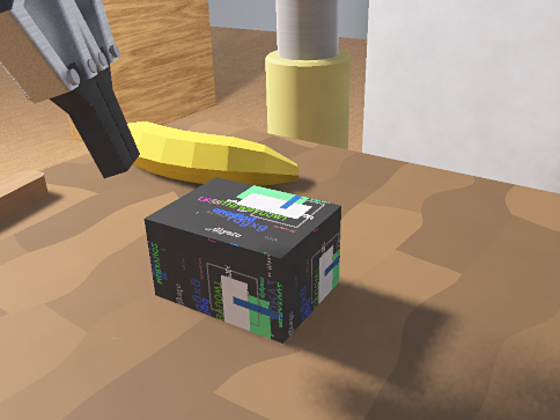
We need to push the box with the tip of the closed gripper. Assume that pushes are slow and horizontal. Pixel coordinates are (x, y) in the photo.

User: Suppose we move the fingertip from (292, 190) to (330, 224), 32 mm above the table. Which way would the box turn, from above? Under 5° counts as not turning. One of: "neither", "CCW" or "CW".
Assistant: CW
